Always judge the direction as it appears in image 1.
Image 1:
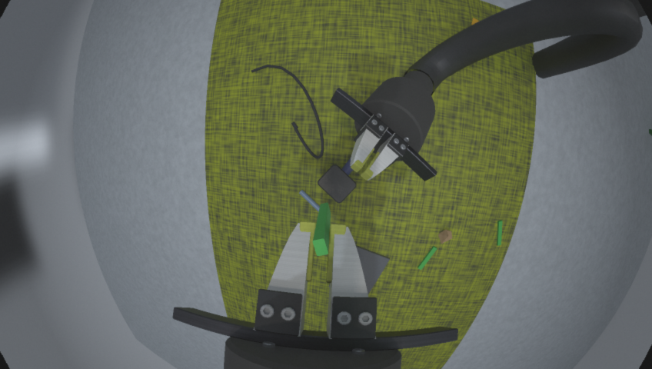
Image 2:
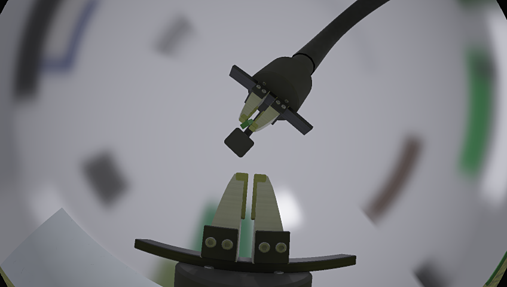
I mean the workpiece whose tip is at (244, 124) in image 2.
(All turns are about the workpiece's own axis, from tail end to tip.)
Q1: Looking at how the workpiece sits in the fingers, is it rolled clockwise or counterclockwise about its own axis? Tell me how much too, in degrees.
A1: Counterclockwise, 18 degrees

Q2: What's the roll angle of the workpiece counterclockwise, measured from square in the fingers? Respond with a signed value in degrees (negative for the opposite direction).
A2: 18

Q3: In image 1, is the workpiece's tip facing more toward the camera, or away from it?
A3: Away
